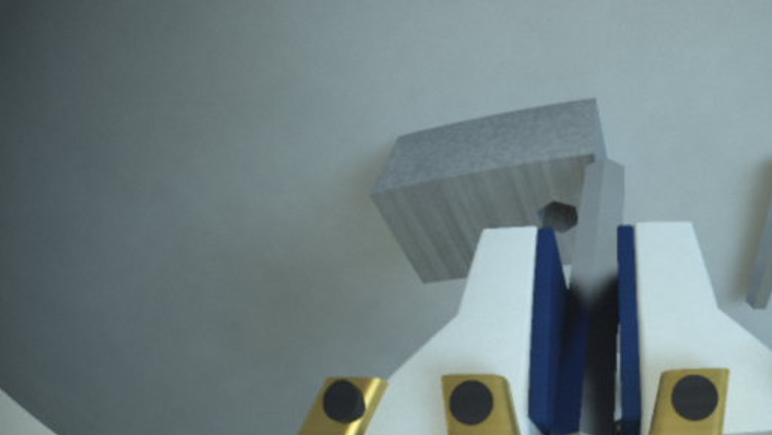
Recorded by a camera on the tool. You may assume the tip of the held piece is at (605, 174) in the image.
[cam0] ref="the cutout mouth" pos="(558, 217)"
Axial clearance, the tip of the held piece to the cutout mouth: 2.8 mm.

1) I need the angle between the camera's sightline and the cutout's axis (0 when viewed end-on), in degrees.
42
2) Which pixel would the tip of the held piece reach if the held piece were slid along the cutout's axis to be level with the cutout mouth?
(605, 165)
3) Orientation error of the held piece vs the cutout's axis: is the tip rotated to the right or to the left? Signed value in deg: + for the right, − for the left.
3
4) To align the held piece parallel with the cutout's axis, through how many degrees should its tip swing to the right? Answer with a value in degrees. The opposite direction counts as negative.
-3
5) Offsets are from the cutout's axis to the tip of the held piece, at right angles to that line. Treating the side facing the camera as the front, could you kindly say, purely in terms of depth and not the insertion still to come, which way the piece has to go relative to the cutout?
Toward the back
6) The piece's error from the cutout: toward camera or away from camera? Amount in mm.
Toward camera, 13.4 mm.
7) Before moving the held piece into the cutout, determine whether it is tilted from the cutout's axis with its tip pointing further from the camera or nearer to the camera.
further
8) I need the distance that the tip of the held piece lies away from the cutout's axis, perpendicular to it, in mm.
15.7
